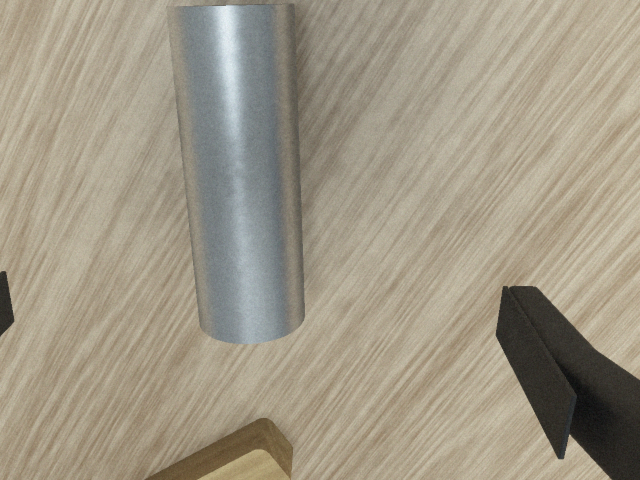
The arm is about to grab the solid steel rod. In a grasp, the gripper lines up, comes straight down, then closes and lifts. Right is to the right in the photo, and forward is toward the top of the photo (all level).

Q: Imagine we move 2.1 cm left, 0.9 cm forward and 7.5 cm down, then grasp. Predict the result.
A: It's held firmly, and lifts cleanly.

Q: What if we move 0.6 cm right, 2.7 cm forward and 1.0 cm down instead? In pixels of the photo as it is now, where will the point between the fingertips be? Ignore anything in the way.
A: (289, 129)

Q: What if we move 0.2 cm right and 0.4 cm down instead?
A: (267, 292)

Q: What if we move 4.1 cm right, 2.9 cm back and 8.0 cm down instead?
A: (420, 267)

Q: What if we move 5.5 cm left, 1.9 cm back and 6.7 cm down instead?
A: (84, 253)

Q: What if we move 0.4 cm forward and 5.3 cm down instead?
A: (277, 188)

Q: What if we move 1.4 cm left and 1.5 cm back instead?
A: (178, 382)

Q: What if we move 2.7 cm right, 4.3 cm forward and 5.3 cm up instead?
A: (588, 70)
